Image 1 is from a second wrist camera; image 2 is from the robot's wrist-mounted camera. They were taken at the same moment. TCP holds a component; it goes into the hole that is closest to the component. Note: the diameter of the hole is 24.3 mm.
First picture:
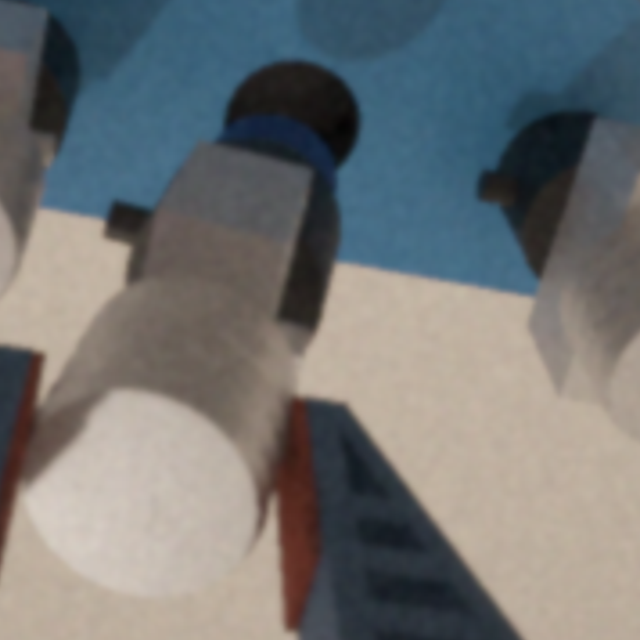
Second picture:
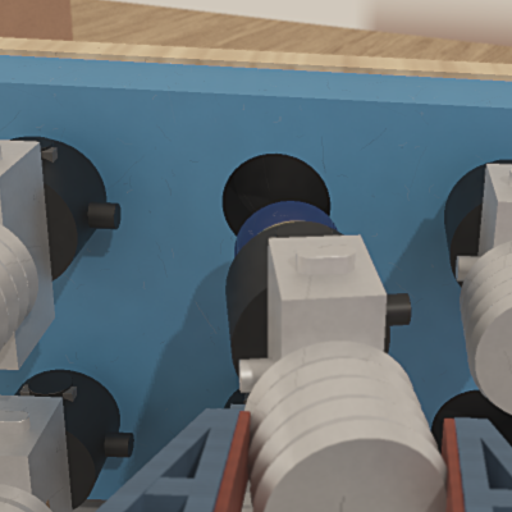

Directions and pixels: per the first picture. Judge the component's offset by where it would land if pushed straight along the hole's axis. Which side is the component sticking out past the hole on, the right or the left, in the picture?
left
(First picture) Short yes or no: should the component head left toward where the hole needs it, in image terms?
No
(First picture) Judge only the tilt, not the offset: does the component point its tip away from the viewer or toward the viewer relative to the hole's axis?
away
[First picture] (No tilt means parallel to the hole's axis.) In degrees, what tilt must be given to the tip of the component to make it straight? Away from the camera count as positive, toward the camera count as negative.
-4°
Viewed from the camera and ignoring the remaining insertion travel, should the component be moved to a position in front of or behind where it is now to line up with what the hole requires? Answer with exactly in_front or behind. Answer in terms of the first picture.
behind
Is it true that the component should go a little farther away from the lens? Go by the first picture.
Yes
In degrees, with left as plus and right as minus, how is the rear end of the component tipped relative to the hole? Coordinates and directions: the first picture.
+11°
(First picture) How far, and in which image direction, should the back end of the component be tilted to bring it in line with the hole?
11° to the right
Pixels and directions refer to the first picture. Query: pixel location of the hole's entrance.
(292, 124)
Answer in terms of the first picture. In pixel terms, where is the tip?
(270, 177)
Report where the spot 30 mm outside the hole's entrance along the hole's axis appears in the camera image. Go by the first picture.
(303, 200)
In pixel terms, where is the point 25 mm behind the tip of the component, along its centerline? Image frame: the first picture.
(241, 246)
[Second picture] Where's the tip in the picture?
(287, 248)
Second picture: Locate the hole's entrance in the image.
(276, 204)
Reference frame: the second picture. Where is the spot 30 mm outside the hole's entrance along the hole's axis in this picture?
(259, 261)
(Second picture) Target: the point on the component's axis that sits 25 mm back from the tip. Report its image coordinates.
(302, 307)
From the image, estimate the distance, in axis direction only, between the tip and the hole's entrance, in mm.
23.5
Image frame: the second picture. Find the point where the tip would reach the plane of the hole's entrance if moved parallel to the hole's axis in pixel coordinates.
(298, 205)
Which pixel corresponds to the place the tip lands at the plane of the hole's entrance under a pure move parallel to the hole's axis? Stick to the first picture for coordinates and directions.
(265, 119)
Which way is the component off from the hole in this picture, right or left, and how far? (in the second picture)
Right, 4.7 mm
